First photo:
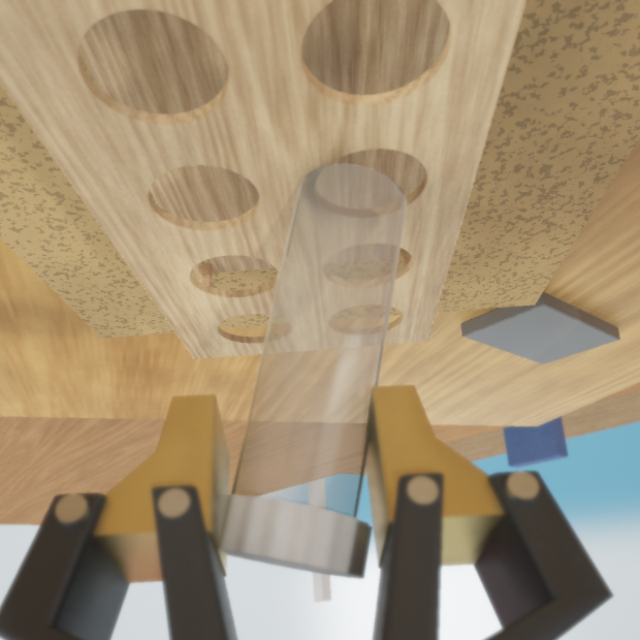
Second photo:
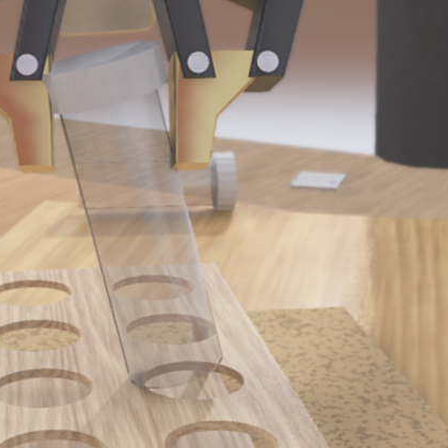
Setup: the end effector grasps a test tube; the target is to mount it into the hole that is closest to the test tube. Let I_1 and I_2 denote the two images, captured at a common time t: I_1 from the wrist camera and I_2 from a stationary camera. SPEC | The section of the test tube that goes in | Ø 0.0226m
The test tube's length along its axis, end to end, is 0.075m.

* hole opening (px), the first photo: (370, 186)
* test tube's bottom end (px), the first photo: (352, 196)
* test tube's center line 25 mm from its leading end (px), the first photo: (332, 304)
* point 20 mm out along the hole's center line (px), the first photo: (378, 272)
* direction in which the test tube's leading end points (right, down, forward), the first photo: [0.18, -0.94, 0.29]
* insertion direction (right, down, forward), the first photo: [-0.05, -0.95, 0.29]
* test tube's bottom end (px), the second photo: (176, 369)
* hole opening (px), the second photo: (193, 379)
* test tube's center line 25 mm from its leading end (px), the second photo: (150, 268)
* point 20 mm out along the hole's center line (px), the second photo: (193, 296)
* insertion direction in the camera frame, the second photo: [0.01, 0.98, 0.18]
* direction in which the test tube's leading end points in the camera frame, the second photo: [0.24, 0.95, 0.18]
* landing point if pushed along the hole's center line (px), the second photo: (176, 379)
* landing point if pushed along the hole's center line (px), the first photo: (352, 185)

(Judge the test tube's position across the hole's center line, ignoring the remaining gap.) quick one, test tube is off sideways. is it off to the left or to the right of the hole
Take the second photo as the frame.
to the left

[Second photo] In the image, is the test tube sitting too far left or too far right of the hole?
Left

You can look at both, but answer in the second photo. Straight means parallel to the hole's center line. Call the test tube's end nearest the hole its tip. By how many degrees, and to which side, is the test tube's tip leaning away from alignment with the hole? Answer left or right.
13.4 degrees, right

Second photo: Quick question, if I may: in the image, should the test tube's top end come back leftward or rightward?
It should come back 13.4° rightward.

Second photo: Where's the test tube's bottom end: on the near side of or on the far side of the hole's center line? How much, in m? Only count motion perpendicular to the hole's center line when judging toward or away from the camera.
0.0000 m

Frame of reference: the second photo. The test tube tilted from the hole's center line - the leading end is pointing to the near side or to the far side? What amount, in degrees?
far side, 0.8°

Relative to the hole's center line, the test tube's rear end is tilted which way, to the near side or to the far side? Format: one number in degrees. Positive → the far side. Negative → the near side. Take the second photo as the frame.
-0.8
